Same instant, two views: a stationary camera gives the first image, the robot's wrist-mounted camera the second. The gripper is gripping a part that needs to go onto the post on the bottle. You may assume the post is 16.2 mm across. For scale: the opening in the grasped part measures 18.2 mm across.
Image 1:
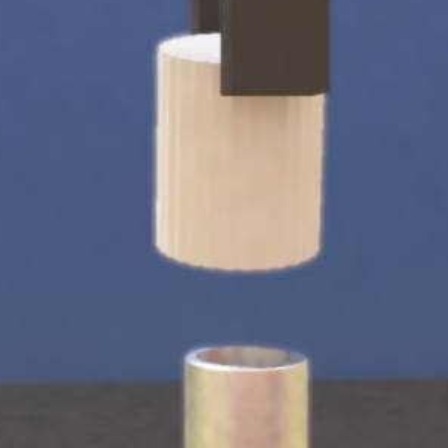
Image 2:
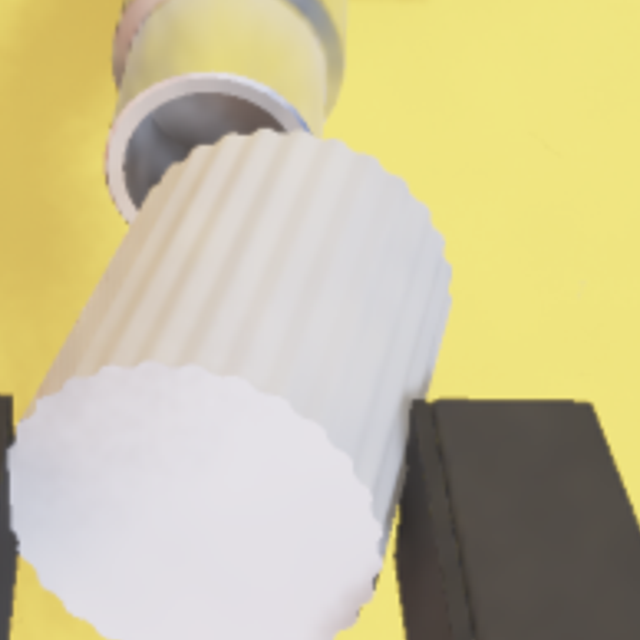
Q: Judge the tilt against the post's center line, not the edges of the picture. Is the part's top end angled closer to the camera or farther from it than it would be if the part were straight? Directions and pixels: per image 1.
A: It's angled closer to the camera.
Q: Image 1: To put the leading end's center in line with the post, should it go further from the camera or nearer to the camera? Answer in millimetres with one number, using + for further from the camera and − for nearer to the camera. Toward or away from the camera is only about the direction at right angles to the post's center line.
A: -6.2
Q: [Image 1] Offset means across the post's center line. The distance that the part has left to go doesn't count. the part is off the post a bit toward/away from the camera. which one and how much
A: away, 6.2 mm
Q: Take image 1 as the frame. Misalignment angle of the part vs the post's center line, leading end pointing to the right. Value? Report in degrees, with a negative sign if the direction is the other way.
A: -1.0
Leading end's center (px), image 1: (237,245)
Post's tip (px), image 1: (246,356)
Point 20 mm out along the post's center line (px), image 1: (246,205)
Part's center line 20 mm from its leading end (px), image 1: (240,100)
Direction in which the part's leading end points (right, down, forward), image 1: [0.00, 0.98, 0.20]
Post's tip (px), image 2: (211,172)
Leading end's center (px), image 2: (289,274)
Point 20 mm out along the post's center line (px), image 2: (188,323)
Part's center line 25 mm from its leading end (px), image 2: (196,502)
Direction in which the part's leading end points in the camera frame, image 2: [0.28, -0.55, 0.79]
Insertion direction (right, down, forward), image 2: [0.11, -0.57, 0.81]
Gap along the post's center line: 13.9 mm
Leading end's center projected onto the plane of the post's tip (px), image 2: (296,173)
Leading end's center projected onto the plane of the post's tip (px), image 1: (237,347)
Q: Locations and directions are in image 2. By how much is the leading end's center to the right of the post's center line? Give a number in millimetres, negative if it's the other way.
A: 6.3
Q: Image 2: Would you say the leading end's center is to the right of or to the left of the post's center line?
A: Right
